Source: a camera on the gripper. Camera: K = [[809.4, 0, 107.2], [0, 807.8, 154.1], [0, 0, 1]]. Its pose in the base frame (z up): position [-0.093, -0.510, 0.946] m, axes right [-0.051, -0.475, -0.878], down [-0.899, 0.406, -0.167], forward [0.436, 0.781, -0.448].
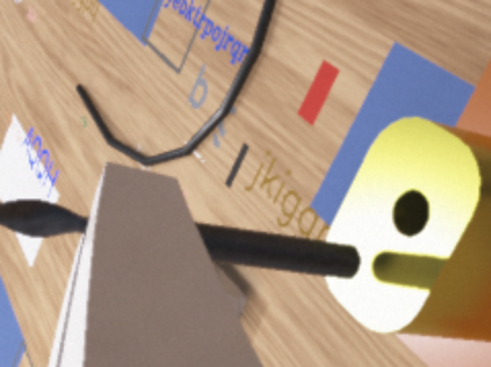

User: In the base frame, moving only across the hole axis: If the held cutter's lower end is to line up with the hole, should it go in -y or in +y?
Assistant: -y

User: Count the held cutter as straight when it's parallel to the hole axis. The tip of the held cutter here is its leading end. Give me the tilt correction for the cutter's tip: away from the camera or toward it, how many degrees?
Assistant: Away from the camera, 13°

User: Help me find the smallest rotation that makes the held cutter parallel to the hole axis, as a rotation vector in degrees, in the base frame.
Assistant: [12, -5, 0]

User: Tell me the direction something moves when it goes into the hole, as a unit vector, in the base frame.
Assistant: [0.00, 0.00, -1.00]

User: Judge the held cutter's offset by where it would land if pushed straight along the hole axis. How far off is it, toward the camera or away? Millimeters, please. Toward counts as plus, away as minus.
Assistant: -7 mm

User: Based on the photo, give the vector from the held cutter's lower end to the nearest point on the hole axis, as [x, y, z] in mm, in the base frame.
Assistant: [5.2, -10.3, 0.0]

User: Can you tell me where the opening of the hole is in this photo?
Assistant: (410,213)

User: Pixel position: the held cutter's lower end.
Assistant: (353,262)

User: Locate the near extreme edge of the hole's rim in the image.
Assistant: (429,215)

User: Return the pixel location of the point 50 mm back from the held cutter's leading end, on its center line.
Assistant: (49,220)

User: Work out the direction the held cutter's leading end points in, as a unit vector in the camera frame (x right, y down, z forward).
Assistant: [0.96, 0.16, 0.24]

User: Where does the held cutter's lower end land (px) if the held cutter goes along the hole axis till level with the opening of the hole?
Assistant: (368,264)
